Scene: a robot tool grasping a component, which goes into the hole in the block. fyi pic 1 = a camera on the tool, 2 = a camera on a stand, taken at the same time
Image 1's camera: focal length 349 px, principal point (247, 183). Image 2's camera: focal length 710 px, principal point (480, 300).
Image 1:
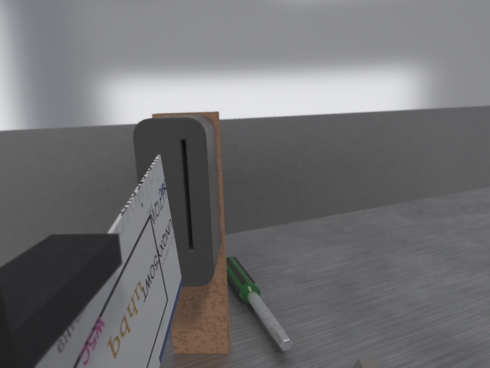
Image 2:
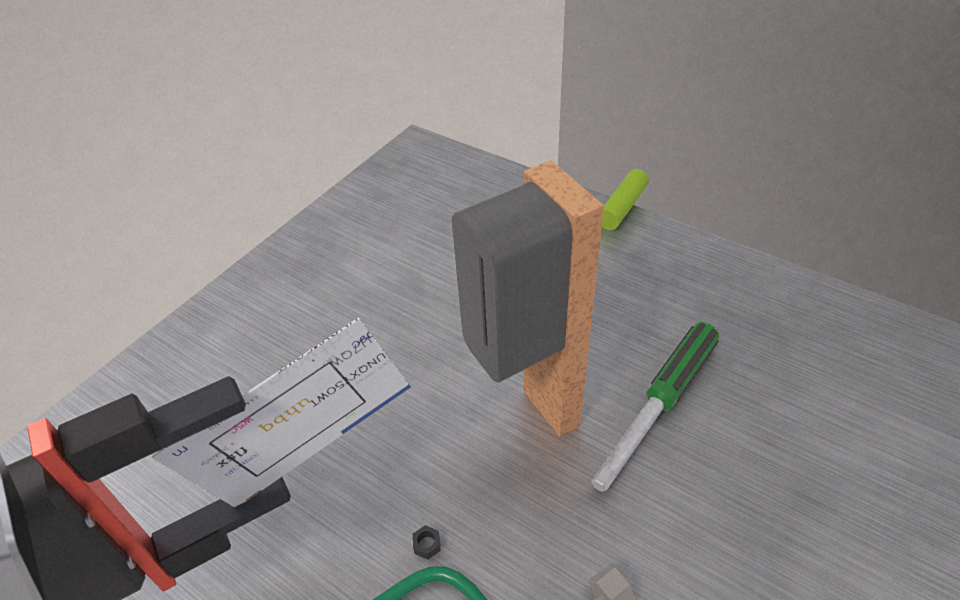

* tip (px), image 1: (171, 225)
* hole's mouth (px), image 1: (187, 197)
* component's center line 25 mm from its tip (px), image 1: (151, 275)
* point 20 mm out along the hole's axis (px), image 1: (177, 210)
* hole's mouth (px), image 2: (483, 305)
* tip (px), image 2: (386, 354)
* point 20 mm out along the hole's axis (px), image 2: (441, 325)
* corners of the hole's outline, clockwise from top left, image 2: (479, 256), (482, 259), (487, 348), (484, 345)
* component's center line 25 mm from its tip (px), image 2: (333, 391)
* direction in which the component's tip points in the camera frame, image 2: [0.82, -0.56, 0.12]
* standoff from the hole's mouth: 46.6 mm
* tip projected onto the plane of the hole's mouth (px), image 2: (488, 306)
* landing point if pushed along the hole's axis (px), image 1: (195, 191)
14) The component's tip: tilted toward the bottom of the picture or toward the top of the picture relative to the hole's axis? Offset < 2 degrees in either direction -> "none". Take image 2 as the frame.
up
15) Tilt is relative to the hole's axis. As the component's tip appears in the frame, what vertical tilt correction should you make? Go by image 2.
Tip tilted down
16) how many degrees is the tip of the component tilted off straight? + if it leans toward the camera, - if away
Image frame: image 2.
+12°
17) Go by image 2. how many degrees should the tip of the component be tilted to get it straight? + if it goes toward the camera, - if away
-12°
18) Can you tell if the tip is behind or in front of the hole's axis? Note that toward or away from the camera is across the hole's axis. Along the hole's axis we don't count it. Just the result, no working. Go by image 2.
in front
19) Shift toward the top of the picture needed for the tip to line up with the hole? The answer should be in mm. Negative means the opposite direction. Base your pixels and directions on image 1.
-3.0
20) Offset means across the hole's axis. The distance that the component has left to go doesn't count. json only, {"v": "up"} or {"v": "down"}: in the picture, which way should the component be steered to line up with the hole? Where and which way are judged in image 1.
{"v": "down"}
